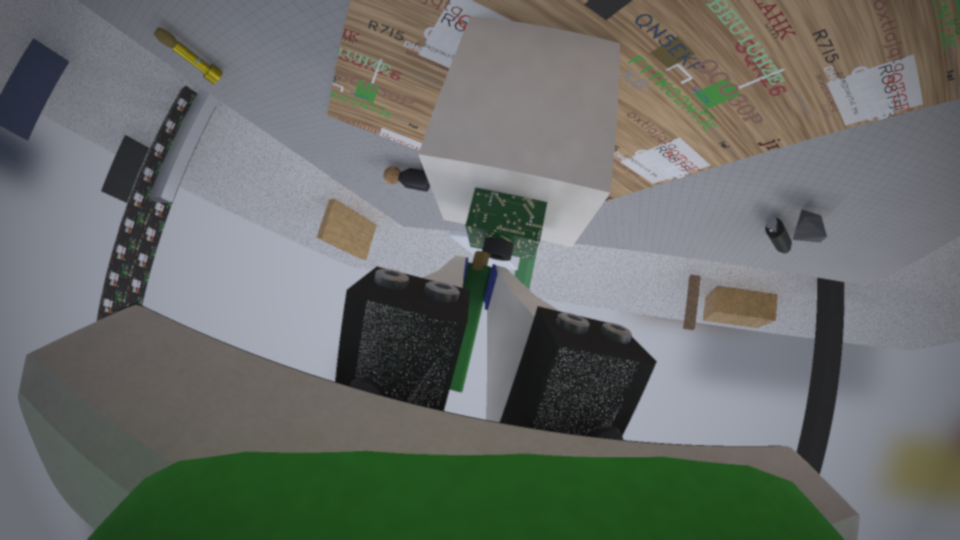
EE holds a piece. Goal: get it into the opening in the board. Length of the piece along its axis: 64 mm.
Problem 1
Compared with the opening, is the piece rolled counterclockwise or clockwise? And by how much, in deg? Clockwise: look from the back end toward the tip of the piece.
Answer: Unclear from this view: probably between 16° clockwise and 14° counterclockwise. I'd look again from closer, or from another side.

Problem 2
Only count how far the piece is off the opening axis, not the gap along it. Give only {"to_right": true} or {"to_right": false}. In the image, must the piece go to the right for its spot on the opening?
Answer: {"to_right": true}

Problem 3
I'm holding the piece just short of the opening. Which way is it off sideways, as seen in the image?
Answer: Left.

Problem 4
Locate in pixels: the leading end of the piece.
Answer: x=482, y=253

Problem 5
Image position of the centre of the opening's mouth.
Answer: x=496, y=256

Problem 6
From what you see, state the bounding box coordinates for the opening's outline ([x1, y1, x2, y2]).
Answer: [487, 253, 504, 259]

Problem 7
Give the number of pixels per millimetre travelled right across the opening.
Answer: 2.1

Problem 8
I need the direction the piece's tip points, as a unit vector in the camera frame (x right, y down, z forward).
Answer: [0.23, -0.95, 0.20]

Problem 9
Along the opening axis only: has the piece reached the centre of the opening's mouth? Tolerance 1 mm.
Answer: Yes

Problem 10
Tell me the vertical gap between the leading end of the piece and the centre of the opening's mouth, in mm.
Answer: 0.1 mm

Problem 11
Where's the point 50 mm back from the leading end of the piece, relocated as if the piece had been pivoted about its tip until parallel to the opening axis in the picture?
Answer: x=457, y=358

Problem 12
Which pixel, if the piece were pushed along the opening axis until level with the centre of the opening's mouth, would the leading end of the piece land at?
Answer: x=482, y=252

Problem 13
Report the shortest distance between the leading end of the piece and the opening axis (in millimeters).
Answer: 6.6 mm
